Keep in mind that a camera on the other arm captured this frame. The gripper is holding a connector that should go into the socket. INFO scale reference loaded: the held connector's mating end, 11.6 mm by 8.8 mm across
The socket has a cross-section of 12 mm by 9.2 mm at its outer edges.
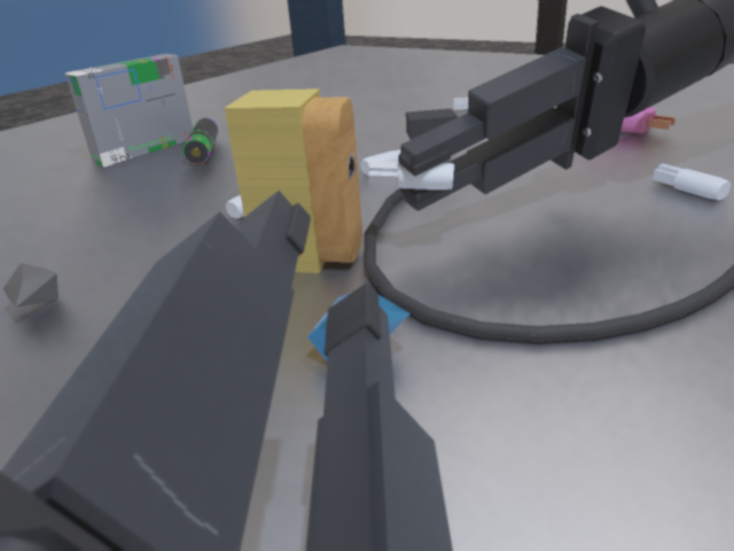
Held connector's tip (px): [370, 172]
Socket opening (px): [351, 167]
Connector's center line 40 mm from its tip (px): [447, 176]
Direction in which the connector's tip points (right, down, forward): [-0.99, -0.06, 0.11]
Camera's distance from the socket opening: 29.7 cm
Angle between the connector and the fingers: 40°
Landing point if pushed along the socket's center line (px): [357, 172]
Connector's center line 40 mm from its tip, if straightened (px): [447, 173]
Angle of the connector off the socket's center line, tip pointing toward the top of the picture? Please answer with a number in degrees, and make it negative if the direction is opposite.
+2
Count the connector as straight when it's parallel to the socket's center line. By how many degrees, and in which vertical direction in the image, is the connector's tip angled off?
2° up
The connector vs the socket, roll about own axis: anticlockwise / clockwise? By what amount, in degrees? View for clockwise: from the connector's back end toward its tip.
Anticlockwise, 18°
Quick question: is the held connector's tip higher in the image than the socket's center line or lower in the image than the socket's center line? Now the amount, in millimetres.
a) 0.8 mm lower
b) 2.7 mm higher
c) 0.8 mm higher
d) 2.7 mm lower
d
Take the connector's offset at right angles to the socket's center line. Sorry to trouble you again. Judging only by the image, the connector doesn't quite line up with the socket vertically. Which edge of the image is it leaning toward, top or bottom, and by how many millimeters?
Bottom, 2.7 mm
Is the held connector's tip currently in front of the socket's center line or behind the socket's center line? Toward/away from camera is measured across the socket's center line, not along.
Behind
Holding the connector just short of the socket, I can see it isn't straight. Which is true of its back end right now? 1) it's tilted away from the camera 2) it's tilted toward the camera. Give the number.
1
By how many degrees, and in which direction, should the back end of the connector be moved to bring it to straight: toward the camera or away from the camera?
5°, toward the camera
